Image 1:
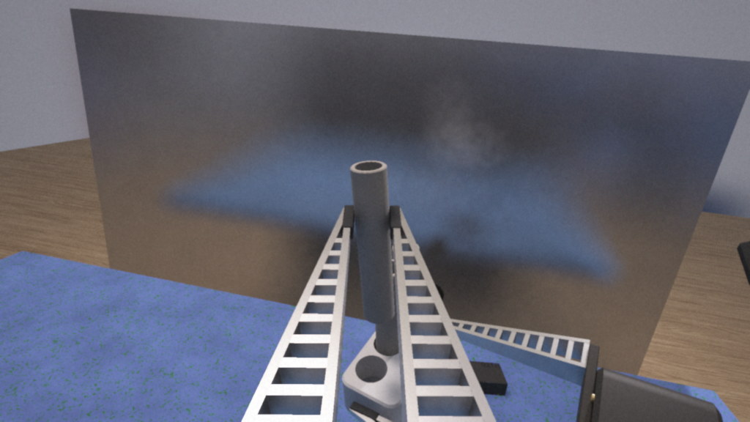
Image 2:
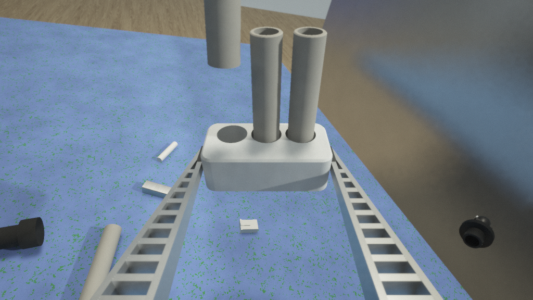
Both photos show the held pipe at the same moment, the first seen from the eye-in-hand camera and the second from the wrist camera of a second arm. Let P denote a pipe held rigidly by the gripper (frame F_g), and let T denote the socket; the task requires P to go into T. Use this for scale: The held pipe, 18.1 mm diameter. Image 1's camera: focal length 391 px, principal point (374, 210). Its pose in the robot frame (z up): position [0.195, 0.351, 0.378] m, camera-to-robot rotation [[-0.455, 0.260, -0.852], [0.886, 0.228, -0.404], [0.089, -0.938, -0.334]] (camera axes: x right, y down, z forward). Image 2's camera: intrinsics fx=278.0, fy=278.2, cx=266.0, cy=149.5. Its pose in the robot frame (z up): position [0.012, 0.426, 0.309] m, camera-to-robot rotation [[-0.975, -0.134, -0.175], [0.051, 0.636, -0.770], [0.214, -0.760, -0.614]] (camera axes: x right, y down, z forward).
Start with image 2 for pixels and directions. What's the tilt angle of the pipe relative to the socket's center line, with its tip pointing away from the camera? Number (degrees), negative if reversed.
-4
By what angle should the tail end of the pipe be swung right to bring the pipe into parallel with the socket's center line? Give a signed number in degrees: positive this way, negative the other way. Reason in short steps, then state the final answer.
Tip at (224, 63)
30 mm back along its center line: (222, 2)
If it were straight, that would be at (218, 3)
The difference has a component of 4.4 px right
At about 2.05 px/mm, that's 4.4 / 2.05 = 2.1 mm
Its tail end leans asin(2.1 / 30) = 4° that way, so its tip points left
=> -4
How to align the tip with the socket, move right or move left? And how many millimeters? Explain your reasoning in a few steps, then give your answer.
Tip at (224, 63), socket at (232, 133)
Gap along the axis ≈ 52.8 mm
Pushed straight in, it lands at (231, 139)
Its miss has a component of 1.1 px left
Scale that way ≈ 1.47 px/mm
Offset = 1.1 / 1.47 = 0.7 mm
=> 0.7 mm right
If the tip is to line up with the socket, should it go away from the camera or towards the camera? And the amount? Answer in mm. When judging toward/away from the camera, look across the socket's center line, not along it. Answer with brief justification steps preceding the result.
Image 2: tip at (224, 63), socket at (232, 133)
Image 1: tip at (379, 313), socket at (371, 368)
Let g be the gap along the axis, d the offset away from image 2's camera, and s the offset to the right in image 2
s ≈ -0.7 mm
In image 2 it looks 39.2 mm out along the axis: 0.82 g + 0.58 d = 39.2
In image 1 it looks 5.8 mm across the axis (right is positive): -0.91 d + 0.41 s = 5.8
Solving: g = 52.5 mm, d = -6.7 mm
=> 6.7 mm away
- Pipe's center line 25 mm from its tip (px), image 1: (376, 277)
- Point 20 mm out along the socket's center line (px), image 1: (370, 347)
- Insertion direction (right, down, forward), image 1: [0.02, 0.86, 0.50]
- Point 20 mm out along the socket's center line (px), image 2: (229, 108)
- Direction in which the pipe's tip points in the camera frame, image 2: [-0.06, 0.83, 0.56]
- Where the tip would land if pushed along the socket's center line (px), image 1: (380, 372)
